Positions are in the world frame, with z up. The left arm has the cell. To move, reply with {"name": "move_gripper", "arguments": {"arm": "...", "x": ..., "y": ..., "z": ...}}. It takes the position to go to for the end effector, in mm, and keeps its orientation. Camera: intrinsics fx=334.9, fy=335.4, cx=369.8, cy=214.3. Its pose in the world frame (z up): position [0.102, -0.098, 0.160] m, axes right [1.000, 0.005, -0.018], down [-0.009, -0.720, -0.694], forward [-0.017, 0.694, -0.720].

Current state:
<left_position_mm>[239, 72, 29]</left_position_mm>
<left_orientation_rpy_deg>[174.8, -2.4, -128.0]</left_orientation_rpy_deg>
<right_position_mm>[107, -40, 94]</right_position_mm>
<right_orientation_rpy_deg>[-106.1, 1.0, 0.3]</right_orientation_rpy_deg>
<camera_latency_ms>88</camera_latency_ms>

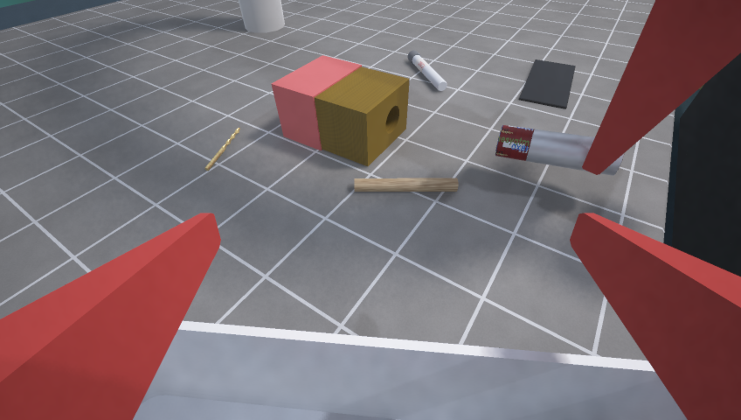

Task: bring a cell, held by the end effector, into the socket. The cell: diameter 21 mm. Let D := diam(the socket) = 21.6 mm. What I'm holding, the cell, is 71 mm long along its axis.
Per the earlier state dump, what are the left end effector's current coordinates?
[239, 72, 29]
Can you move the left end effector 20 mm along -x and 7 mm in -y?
{"name": "move_gripper", "arguments": {"arm": "left", "x": 219, "y": 65, "z": 29}}
